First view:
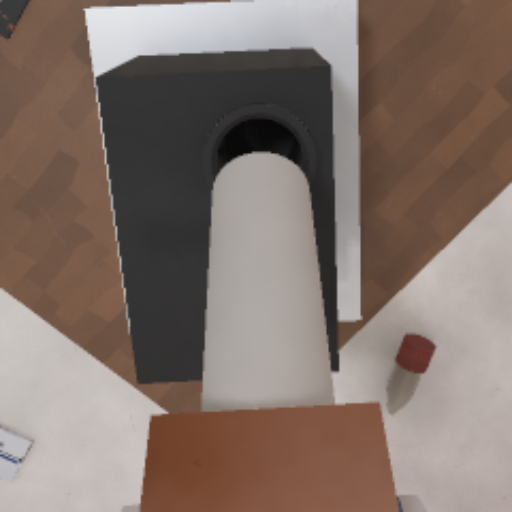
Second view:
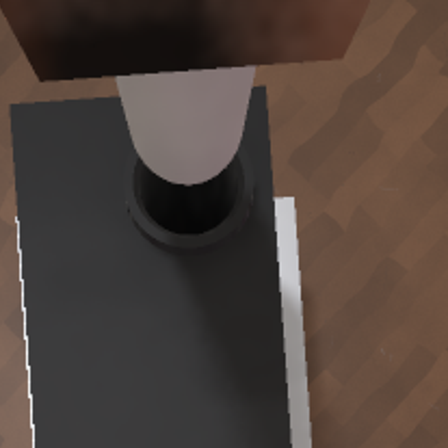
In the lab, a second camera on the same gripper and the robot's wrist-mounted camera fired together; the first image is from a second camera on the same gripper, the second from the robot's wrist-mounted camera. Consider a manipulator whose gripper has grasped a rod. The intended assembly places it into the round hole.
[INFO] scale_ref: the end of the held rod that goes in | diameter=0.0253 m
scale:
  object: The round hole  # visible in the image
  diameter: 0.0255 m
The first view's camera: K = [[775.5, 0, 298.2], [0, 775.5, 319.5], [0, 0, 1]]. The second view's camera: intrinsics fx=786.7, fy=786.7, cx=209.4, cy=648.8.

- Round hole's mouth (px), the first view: (260, 163)
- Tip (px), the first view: (261, 195)
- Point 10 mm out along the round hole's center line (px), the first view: (260, 170)
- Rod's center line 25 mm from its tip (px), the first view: (263, 253)
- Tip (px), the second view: (186, 119)
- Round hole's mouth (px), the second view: (188, 182)
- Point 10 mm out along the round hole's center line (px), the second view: (187, 158)
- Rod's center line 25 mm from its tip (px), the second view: (185, 79)
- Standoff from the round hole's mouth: 28.3 mm
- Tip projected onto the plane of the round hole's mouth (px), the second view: (189, 192)
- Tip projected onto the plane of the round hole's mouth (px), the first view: (260, 172)
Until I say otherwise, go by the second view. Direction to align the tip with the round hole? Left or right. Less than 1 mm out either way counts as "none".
none
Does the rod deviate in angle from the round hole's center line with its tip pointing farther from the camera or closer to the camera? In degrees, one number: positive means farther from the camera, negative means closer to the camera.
19
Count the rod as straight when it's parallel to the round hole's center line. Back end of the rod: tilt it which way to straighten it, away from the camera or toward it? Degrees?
Away from the camera, 19°
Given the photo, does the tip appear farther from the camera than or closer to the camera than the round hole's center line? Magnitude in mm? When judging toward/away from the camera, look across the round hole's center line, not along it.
2.7 mm closer
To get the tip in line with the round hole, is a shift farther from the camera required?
Yes
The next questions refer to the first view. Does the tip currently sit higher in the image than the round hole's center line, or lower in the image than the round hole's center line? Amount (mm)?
2.7 mm lower
